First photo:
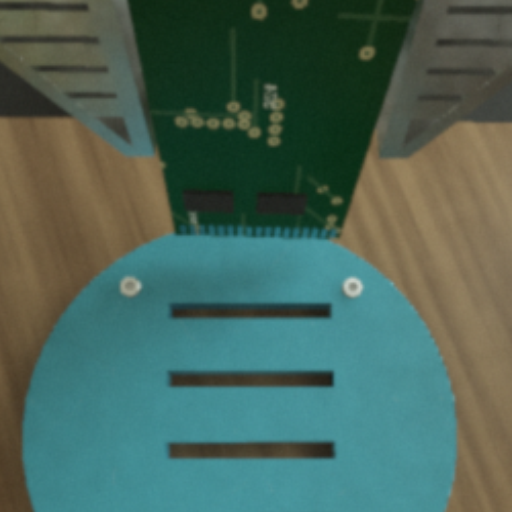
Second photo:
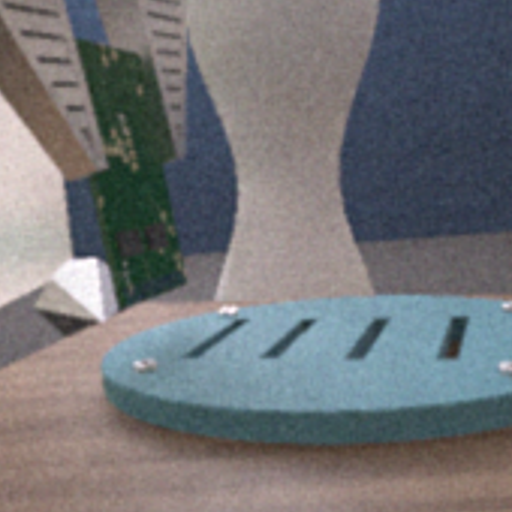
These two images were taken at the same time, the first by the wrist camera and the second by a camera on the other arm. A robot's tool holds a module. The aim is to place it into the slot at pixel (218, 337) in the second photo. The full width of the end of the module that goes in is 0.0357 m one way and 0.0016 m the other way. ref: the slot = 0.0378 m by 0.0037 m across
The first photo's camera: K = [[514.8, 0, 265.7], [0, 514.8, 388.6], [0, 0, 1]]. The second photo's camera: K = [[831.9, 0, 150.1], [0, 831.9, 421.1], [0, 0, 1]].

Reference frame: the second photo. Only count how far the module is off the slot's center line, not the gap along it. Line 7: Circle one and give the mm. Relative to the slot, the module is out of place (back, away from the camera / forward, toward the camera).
Back, away from the camera, 6.8 mm
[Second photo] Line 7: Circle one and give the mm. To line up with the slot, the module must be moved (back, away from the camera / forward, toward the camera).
Forward, toward the camera, 6.8 mm
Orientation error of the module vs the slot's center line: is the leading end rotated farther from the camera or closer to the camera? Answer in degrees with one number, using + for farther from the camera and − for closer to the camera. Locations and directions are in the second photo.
-5
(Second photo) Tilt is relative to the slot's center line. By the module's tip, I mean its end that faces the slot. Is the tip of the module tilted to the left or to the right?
The tip is tilted to the right.
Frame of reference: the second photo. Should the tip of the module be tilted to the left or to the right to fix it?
The tip should be tilted to the left.
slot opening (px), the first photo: (250, 310)
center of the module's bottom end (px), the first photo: (257, 234)
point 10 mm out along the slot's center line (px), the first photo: (250, 296)
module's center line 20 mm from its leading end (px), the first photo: (261, 171)
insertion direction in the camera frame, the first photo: [-0.02, 0.15, 0.99]
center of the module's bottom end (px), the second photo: (156, 296)
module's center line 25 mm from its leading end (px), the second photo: (131, 182)
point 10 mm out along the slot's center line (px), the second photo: (215, 291)
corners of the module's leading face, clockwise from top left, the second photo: (118, 310), (182, 285), (188, 284), (124, 309)
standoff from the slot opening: 8.9 mm
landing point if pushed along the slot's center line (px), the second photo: (159, 336)
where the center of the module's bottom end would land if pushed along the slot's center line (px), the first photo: (257, 251)
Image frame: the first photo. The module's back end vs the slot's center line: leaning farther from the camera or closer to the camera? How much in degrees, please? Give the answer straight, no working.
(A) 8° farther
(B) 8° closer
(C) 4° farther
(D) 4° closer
A
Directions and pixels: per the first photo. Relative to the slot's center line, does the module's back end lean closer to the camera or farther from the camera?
farther
